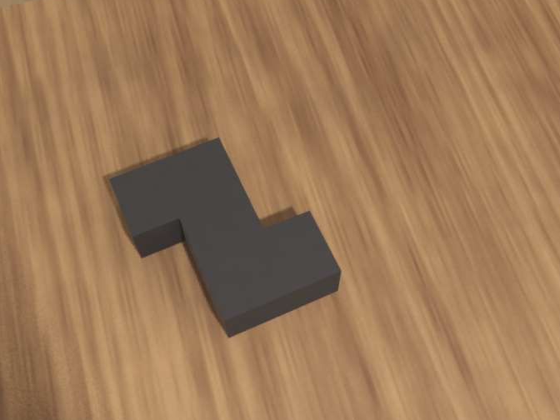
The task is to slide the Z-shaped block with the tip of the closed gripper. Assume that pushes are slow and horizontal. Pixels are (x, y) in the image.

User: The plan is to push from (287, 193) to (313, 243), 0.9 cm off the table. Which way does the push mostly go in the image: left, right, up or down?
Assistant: down

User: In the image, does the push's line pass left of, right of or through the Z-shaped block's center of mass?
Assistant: Right of it

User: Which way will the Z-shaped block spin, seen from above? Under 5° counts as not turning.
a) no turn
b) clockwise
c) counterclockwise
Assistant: b
